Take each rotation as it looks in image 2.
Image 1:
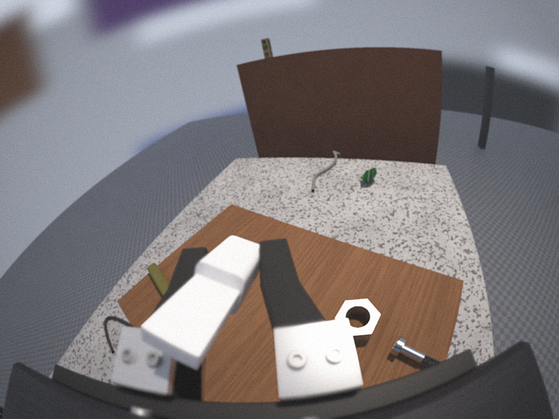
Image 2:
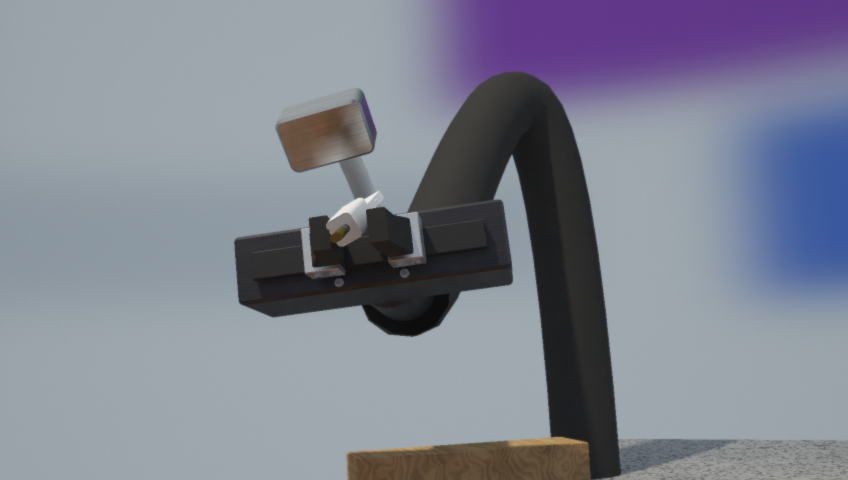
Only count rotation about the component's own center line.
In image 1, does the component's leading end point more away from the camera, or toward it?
Away
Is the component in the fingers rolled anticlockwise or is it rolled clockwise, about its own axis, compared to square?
Anticlockwise
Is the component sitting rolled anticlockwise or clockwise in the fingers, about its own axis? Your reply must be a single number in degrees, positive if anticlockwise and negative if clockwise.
+23
